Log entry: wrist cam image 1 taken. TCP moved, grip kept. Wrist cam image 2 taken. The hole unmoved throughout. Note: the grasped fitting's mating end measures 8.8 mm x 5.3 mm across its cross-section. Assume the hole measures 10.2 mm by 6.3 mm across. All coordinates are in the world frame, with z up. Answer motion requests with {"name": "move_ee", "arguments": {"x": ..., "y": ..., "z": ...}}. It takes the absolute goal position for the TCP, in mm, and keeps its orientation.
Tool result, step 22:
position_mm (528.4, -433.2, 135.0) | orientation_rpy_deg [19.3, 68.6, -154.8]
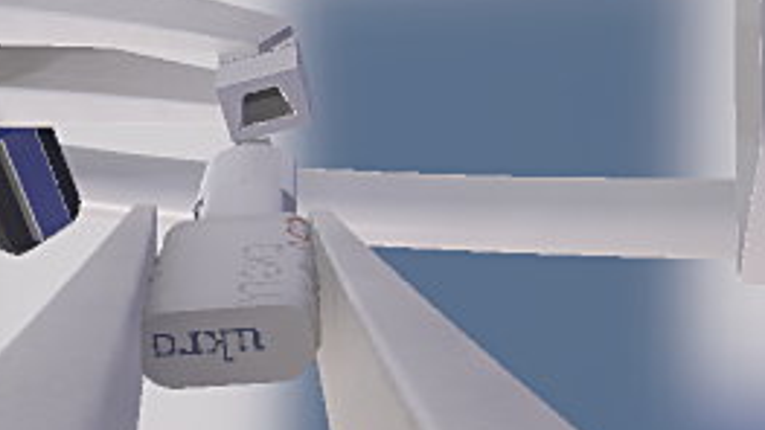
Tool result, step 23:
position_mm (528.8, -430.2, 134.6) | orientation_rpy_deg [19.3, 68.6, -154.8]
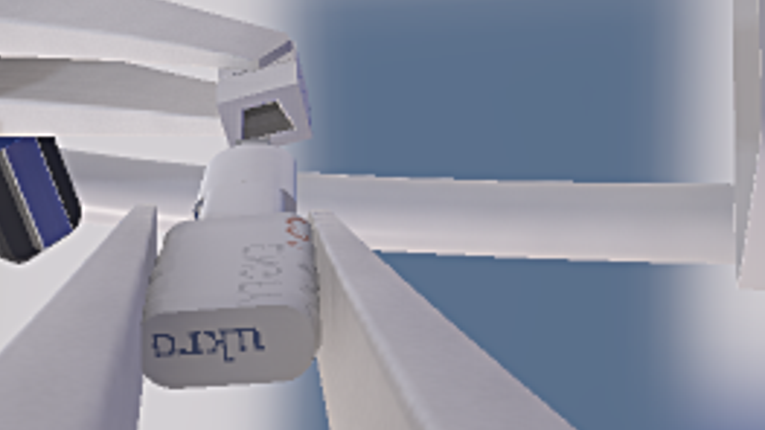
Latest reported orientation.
[19.3, 68.6, -154.8]
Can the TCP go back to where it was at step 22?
{"name": "move_ee", "arguments": {"x": 528.4, "y": -433.2, "z": 135.0}}
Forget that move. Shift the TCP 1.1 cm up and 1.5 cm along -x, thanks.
{"name": "move_ee", "arguments": {"x": 513.8, "y": -430.2, "z": 145.6}}
